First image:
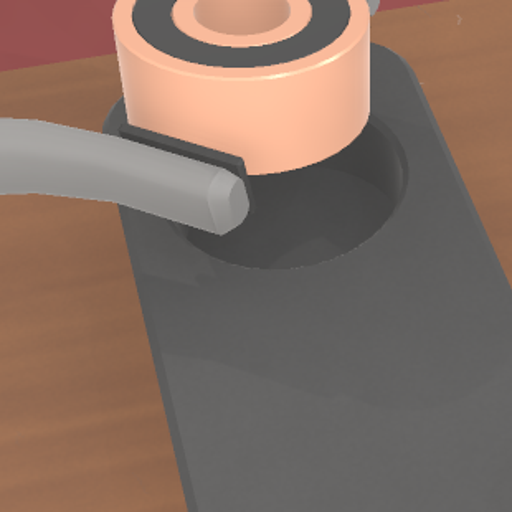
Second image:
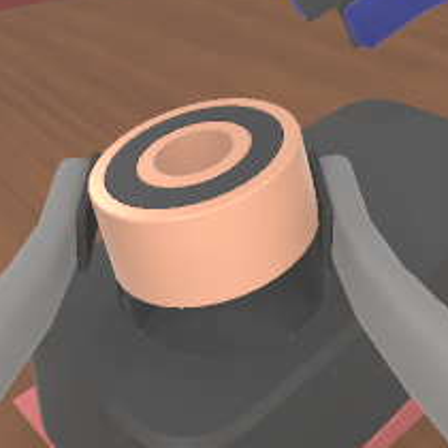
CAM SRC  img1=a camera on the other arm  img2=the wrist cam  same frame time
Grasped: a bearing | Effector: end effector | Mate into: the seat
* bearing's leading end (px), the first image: [249, 104]
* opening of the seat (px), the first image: [283, 176]
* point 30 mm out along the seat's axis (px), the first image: [253, 0]
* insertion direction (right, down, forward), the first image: [0.01, 0.57, 0.82]
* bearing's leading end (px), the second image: [215, 229]
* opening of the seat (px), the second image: [226, 272]
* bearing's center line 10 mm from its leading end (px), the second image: [200, 174]
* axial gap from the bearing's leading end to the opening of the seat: 11.3 mm
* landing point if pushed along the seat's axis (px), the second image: [221, 290]
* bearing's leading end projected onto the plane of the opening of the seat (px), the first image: [261, 165]
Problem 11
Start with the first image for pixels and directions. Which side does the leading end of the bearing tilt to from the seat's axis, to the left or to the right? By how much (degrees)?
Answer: 5 deg left
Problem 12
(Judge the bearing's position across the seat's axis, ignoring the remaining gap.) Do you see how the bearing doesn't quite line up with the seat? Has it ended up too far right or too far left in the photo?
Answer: It's ended up too far left.
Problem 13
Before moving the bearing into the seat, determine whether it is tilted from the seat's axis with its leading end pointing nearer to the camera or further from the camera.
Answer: nearer
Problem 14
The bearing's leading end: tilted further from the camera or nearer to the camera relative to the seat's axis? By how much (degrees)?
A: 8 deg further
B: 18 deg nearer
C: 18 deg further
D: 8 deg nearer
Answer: D
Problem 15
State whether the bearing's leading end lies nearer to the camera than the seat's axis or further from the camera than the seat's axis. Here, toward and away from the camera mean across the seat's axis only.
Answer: further
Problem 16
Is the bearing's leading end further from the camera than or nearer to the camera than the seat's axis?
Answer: further
